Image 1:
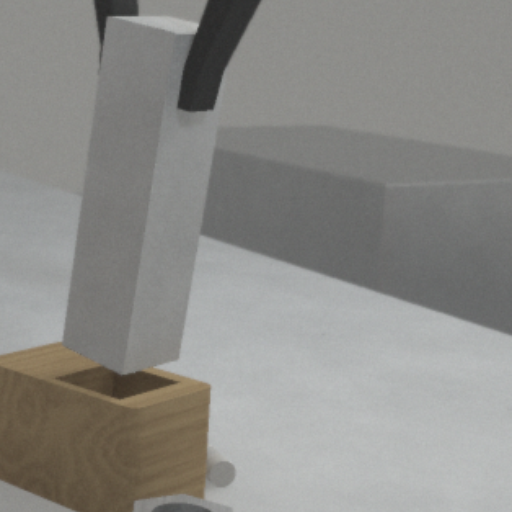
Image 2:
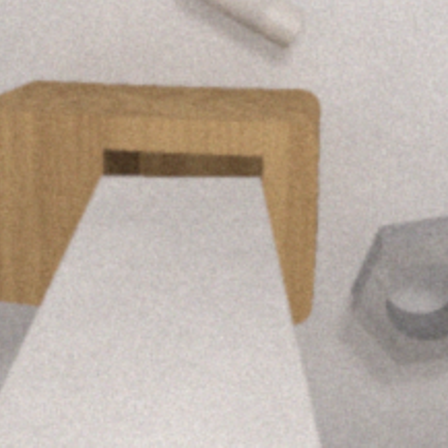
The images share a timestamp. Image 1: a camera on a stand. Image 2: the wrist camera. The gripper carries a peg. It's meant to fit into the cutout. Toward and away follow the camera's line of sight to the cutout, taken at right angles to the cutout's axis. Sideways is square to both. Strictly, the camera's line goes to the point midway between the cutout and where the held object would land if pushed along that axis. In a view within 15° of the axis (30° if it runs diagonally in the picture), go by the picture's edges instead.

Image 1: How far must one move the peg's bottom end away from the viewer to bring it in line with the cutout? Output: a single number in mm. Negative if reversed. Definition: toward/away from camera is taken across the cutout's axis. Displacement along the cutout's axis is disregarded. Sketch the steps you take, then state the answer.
Image 1: tip at (120, 353), cutout at (116, 380)
Image 2: tip at (181, 250), cutout at (181, 229)
Let g be the gap along the axis, d the offset away from image 1's camera, and s the offset to the right in image 1
s ≈ 1.0 mm
In image 1 it looks 11.5 mm out along the axis: 0.96 g + 0.29 d = 11.5
In image 2 it looks 2.2 mm across the axis (right is positive): -0.94 d + 0.35 s = 2.2
Solving: g = 12.6 mm, d = -2.0 mm
Answer: 2.0
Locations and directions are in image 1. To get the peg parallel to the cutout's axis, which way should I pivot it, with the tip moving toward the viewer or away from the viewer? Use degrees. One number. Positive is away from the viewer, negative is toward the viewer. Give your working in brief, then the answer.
If it were straight, the peg would be seen about 75° from end-on
It's seen about 69° from end-on
Its back end leans 75 - 69 = 6° toward the viewer, so its tip points away from the viewer
Answer: -6
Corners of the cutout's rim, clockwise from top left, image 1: (52, 378), (114, 362), (180, 382), (119, 399)
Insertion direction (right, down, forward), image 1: [-0.03, 0.98, 0.20]
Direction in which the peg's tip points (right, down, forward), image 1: [-0.12, 0.94, 0.30]
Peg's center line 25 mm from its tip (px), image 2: (177, 292)
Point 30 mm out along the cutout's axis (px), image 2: (157, 272)
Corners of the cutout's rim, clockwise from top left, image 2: (102, 148), (263, 156), (260, 306), (106, 296)
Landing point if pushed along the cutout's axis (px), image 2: (190, 233)
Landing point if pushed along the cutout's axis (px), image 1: (118, 381)
